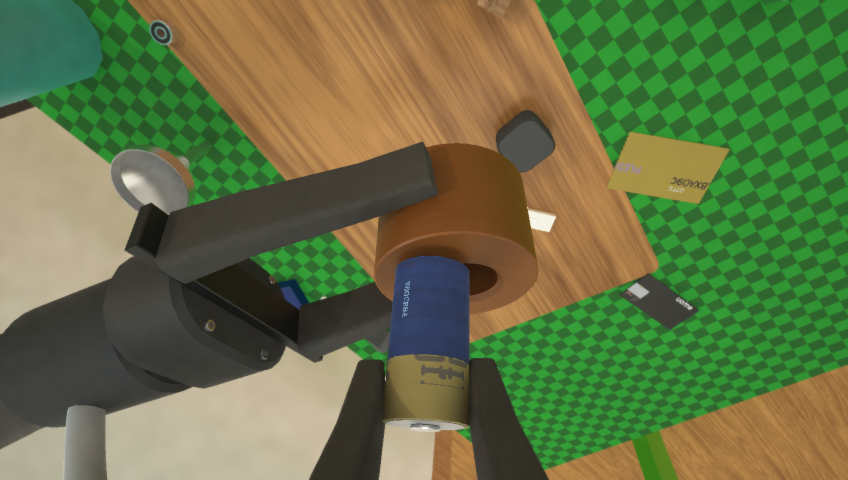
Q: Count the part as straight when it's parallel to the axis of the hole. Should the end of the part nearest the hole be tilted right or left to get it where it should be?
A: left
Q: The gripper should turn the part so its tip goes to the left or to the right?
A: So the tip goes to the left.
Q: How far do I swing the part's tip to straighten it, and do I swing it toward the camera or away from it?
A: 6°, away from the camera
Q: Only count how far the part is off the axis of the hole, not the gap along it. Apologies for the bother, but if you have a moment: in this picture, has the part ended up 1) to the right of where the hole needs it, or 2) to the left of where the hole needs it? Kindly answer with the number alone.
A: 2
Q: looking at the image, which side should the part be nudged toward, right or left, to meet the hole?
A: right
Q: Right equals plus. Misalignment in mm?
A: -11 mm
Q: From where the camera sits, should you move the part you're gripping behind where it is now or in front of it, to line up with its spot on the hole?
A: Behind
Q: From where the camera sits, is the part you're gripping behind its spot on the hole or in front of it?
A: In front
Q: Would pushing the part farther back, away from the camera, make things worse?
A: No
